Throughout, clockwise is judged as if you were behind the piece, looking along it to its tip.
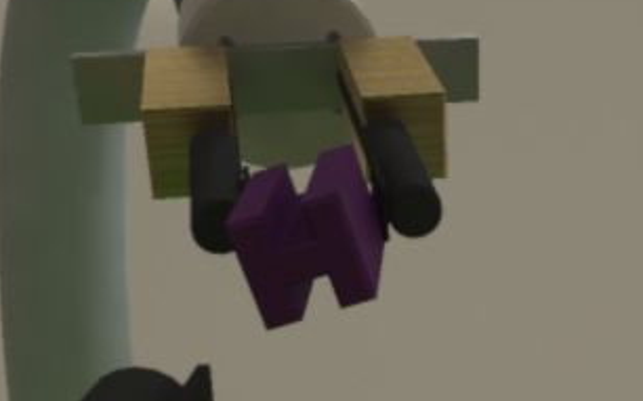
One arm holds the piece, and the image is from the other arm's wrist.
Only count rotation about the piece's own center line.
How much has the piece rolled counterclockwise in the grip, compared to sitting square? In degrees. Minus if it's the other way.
-15
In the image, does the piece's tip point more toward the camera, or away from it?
Toward
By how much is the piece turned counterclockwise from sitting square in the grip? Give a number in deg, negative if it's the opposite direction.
-15
